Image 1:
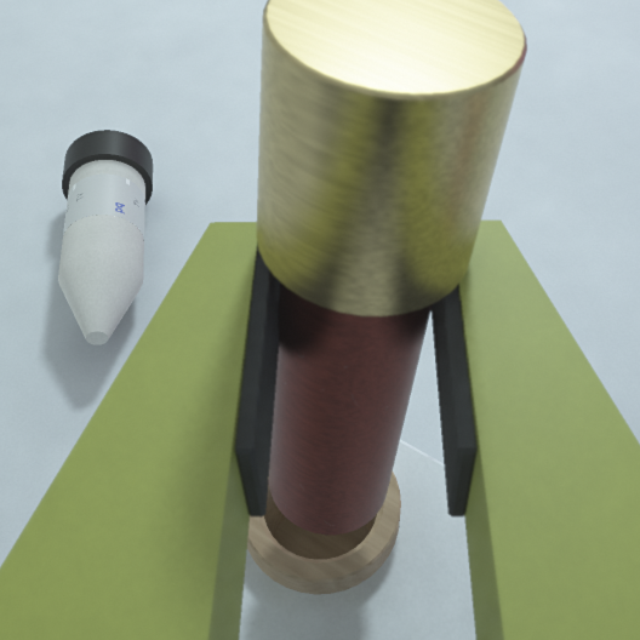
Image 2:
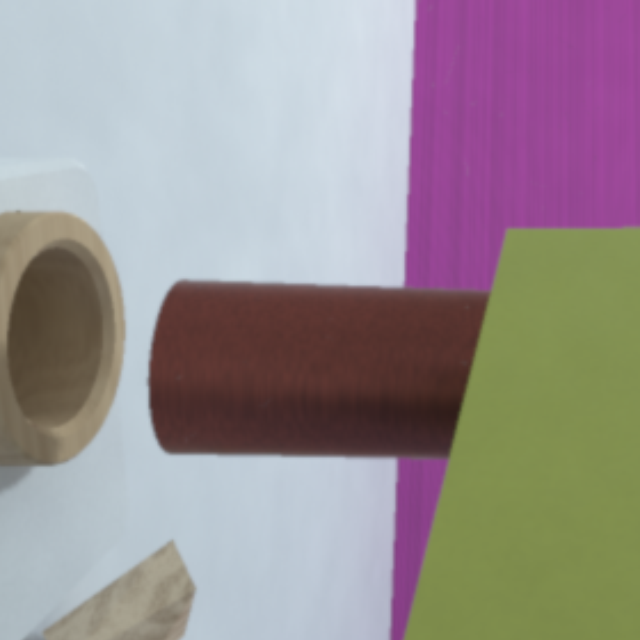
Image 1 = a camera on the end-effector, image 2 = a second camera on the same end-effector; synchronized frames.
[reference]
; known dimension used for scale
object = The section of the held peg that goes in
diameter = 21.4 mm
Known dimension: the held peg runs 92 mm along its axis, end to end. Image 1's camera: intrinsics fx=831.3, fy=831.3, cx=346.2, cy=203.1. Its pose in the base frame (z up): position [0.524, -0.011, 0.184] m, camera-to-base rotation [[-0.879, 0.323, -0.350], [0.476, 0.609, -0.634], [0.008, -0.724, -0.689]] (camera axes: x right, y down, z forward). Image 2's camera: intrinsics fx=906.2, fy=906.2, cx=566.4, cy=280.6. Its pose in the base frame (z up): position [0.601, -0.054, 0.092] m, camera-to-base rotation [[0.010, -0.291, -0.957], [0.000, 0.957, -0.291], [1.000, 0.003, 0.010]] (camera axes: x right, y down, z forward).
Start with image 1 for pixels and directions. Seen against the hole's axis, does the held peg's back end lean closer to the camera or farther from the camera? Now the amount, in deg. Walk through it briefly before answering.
If it were straight, the held peg would be seen about 28° from end-on
It's seen about 31° from end-on
Its back end leans 31 - 28 = 3° farther from the camera, so its tip points closer to the camera
Answer: farther, 3°
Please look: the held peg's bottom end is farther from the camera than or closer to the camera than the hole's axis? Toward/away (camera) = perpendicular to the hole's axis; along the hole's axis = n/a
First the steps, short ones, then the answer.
Image 1: tip at (328, 477), hole at (320, 499)
Image 2: tip at (179, 366), hole at (66, 337)
Let g be the gap along the axis, d the offset away from image 1's camera, and s the offset to the right in image 1
s ≈ 1.6 mm
In image 1 it looks 3.6 mm out along the axis: 0.45 g + 0.89 d - 0.01 s = 3.6
In image 2 it looks 12.3 mm out along the axis: 0.88 g + 0.3 d + 0.37 s = 12.3
Solving: g = 14.4 mm, d = -3.2 mm
Answer: closer
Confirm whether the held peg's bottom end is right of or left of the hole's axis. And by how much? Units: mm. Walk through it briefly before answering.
Tip at (328, 477), hole at (320, 499)
Gap along the axis ≈ 14.4 mm
Pushed straight in, it lands at (329, 514)
Its miss has a component of 8.4 px right
Scale that way ≈ 5.21 px/mm
Offset = 8.4 / 5.21 = 1.6 mm
Answer: right, 1.6 mm
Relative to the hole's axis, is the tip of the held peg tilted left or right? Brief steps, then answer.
Tip at (328, 477)
50 mm back along its center line: (356, 287)
If it were straight, that would be at (326, 296)
The difference has a component of 30.8 px right
At about 7.23 px/mm, that's 30.8 / 7.23 = 4.3 mm
Its back end leans asin(4.3 / 50) = 5° that way, so its tip points left
Answer: left
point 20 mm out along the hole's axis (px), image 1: (318, 445)
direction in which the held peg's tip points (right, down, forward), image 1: [-0.09, 0.75, 0.66]
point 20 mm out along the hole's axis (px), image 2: (228, 337)
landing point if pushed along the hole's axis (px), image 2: (62, 365)
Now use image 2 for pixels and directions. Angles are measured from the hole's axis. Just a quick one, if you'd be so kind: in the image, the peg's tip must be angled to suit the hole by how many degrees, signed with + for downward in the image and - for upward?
+2°
